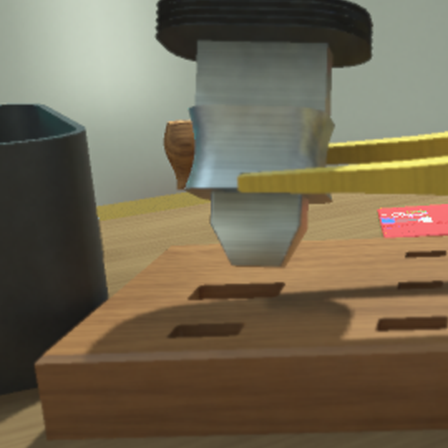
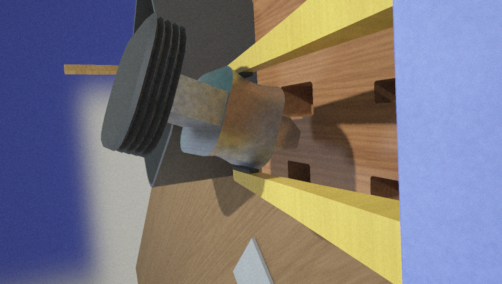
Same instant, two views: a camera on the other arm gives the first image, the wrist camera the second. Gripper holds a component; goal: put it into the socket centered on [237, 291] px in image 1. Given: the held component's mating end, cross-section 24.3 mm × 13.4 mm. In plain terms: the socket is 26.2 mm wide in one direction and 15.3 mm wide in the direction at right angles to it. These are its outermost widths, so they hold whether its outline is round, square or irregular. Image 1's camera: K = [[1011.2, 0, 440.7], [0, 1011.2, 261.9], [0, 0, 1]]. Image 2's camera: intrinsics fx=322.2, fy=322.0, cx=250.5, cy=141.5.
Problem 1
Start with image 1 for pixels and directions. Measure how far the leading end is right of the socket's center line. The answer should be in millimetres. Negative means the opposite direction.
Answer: 6
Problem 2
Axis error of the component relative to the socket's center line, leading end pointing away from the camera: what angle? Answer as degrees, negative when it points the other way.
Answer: -18
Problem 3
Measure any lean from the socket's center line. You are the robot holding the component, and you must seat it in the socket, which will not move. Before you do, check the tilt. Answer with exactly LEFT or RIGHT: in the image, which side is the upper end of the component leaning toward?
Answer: RIGHT
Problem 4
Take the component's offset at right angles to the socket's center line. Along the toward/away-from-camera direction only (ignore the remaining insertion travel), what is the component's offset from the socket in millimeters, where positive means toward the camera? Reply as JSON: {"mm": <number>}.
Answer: {"mm": 19}
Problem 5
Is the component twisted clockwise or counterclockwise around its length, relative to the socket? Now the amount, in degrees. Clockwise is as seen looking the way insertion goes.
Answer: 1° counterclockwise
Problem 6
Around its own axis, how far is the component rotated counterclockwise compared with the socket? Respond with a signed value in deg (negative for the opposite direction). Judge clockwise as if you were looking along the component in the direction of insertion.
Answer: 1
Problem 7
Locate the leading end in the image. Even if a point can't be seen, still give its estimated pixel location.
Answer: [258, 266]
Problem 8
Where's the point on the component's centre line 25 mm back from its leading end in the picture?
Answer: [261, 174]
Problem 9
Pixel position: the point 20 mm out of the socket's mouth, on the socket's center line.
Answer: [230, 223]
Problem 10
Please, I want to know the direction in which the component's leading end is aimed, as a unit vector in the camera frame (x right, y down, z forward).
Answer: [-0.03, 1.00, -0.07]
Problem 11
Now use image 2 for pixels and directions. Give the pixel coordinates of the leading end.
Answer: [289, 139]
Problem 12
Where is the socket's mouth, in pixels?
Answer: [295, 100]
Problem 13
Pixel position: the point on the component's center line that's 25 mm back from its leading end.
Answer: [239, 123]
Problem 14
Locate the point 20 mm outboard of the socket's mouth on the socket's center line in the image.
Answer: [258, 101]
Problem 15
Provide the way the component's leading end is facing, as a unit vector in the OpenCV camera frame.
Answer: [0.83, 0.24, 0.50]
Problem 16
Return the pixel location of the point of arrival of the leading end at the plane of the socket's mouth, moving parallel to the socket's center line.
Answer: [311, 137]
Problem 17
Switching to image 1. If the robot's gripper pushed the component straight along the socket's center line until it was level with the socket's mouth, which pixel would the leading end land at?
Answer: [262, 307]
